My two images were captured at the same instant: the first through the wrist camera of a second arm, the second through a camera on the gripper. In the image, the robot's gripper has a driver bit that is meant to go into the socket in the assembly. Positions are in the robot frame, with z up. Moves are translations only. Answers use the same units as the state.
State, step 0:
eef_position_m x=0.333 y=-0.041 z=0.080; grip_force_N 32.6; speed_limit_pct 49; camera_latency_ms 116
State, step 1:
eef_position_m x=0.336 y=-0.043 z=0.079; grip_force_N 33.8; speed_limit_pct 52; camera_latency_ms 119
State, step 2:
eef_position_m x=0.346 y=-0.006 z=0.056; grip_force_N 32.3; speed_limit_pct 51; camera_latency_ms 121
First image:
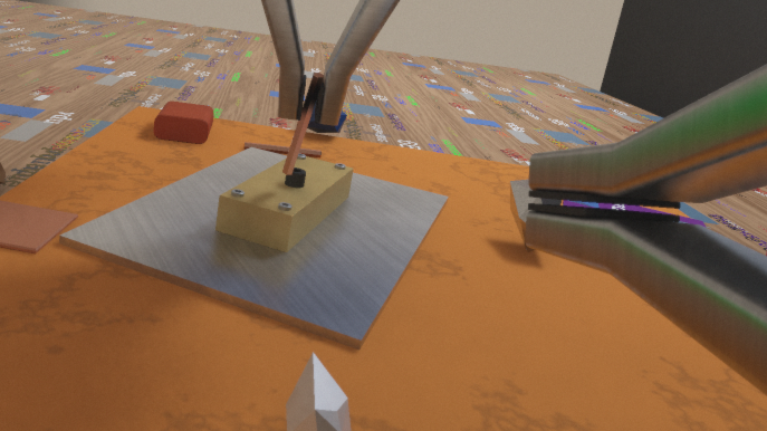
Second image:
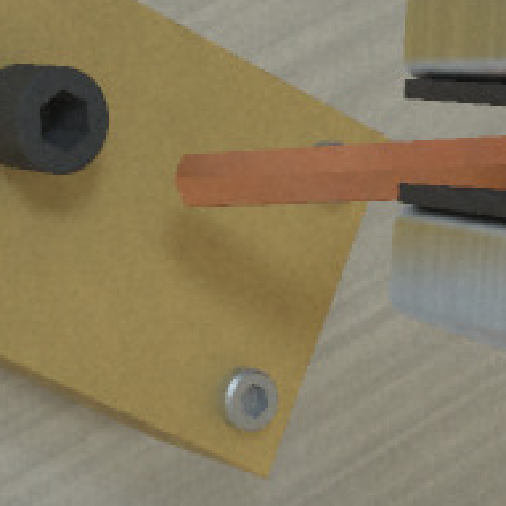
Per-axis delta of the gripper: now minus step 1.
x=0.010 y=0.037 z=-0.023
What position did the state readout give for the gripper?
x=0.346 y=-0.006 z=0.056
